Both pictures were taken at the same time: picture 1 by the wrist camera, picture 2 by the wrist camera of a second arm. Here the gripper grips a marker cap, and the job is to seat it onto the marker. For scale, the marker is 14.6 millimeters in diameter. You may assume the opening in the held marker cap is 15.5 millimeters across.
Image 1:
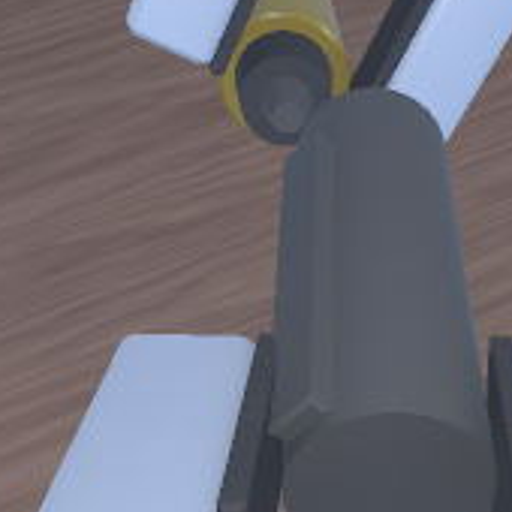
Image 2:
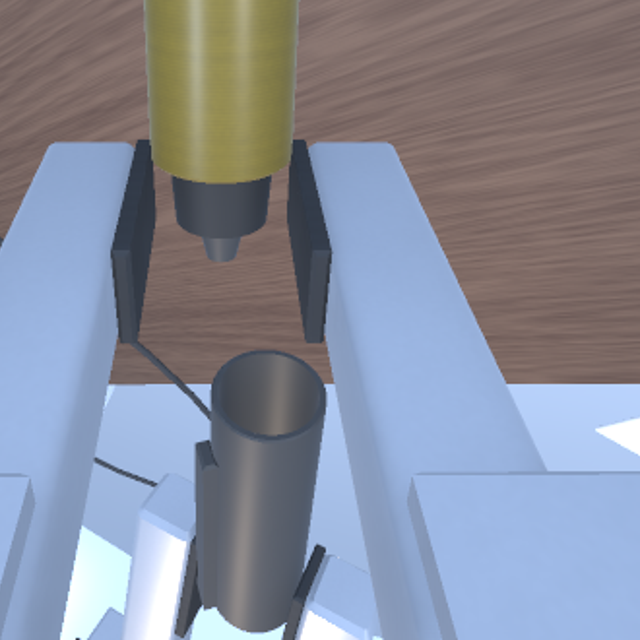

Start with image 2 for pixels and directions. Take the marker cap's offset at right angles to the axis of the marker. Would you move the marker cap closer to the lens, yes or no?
No

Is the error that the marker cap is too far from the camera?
No

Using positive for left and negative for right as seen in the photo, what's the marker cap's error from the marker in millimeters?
-7.5 mm

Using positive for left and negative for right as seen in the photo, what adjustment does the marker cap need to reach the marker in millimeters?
+7.5 mm

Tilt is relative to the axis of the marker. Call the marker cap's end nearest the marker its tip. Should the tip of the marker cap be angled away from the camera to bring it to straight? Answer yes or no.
yes

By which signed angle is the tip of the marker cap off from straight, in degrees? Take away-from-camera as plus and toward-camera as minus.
-8°
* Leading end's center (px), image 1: (372, 155)
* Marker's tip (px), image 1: (288, 117)
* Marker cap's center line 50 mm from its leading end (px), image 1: (387, 445)
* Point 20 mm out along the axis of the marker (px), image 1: (295, 175)
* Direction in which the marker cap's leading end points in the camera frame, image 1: [-0.04, -0.66, 0.75]
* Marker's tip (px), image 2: (221, 254)
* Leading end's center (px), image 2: (268, 391)
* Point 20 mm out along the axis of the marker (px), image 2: (221, 362)
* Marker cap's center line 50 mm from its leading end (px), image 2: (256, 568)
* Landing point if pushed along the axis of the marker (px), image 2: (272, 277)
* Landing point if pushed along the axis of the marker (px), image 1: (356, 98)
